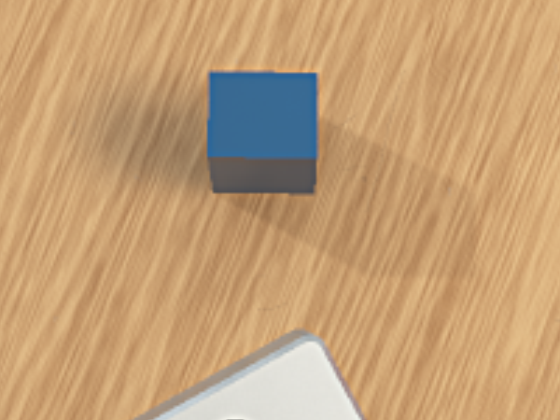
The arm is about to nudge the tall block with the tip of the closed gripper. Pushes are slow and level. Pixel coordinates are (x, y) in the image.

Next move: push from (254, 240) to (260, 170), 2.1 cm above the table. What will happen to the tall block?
It slides along with almost no turn.
